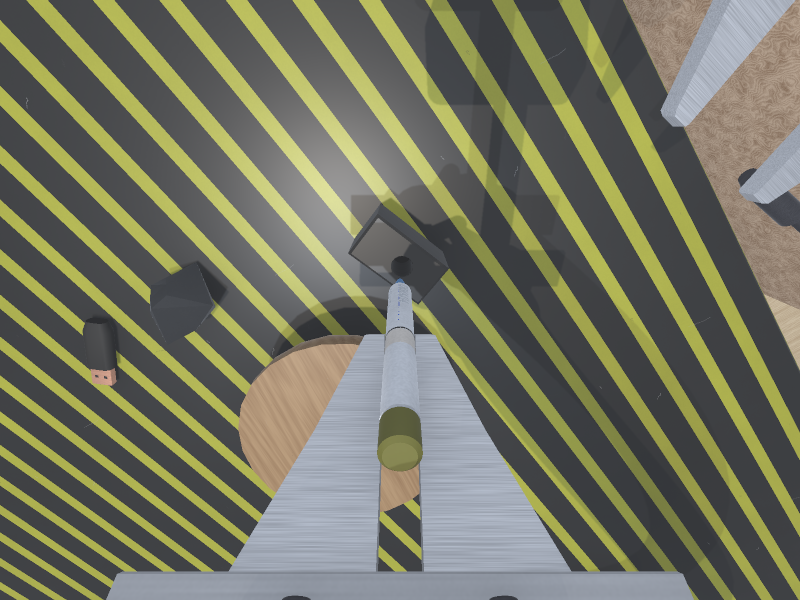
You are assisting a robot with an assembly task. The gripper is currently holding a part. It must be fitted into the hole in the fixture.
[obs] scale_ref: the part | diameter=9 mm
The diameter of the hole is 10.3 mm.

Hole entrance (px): (402, 266)
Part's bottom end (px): (399, 278)
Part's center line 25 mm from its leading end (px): (399, 298)
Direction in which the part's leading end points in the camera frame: [0.00, -0.36, 0.93]
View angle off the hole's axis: 17°
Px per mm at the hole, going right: 2.1
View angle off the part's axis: 18°
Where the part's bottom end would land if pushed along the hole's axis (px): (399, 265)
